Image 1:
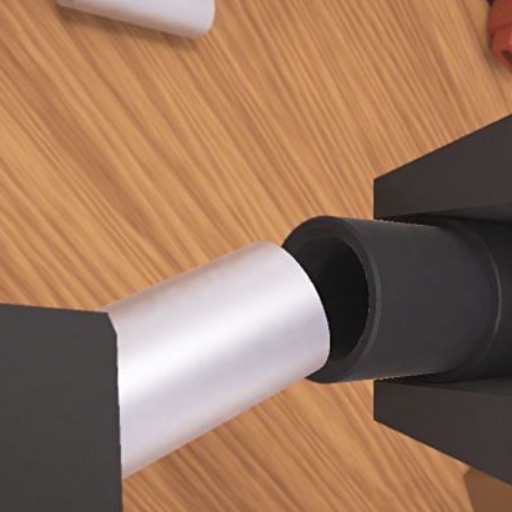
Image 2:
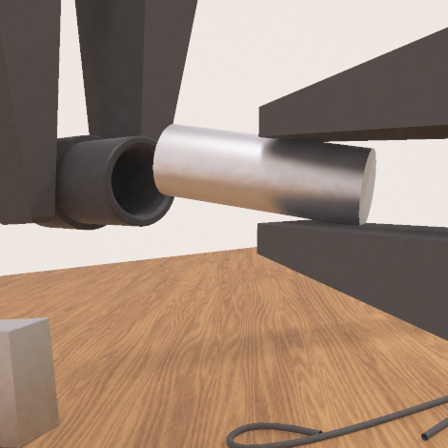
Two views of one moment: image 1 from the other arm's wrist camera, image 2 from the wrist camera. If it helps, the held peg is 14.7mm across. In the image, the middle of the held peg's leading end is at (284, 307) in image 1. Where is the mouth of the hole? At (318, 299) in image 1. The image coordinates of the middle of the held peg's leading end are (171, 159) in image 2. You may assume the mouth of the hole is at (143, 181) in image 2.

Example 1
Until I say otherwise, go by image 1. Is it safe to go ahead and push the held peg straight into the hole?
Not yet. Swing the held peg's rear end 23° toward the top of the picture and 10° nearer to the camera, pivoting on its tip. Move the held peg 1 mm toward the top of the picture and 4 mm further from the camera. Then push it straight in.

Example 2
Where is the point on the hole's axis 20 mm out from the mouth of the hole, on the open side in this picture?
(164, 299)

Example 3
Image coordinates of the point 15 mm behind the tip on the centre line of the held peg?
(155, 370)

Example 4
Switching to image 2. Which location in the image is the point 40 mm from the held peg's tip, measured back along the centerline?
(365, 187)

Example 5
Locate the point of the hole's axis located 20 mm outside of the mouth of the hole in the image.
(207, 179)

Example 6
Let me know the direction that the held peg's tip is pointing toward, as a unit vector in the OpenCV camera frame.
[-0.93, -0.14, 0.33]

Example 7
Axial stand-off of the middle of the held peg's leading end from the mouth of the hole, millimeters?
8 mm

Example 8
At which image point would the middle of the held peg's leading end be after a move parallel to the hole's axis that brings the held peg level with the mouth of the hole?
(145, 161)

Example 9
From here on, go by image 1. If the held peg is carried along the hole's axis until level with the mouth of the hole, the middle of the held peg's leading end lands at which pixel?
(343, 306)

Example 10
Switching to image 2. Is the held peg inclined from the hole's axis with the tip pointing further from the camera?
No

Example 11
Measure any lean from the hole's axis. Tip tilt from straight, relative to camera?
23° toward the camera.
